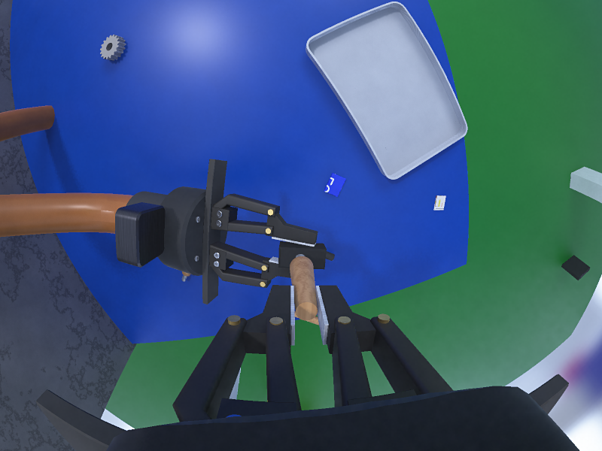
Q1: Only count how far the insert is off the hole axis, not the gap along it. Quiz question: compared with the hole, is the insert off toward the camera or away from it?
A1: Toward it
